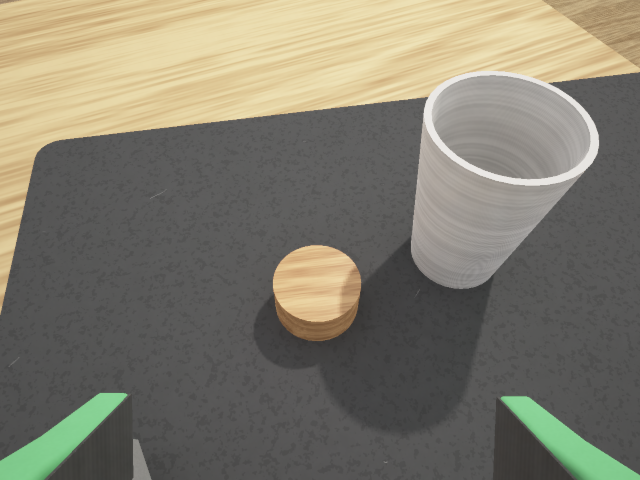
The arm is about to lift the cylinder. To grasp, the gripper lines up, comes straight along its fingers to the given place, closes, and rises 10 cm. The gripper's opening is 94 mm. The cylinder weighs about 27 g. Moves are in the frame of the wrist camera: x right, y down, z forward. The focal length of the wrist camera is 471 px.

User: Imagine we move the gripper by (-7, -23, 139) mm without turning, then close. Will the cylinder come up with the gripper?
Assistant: Yes
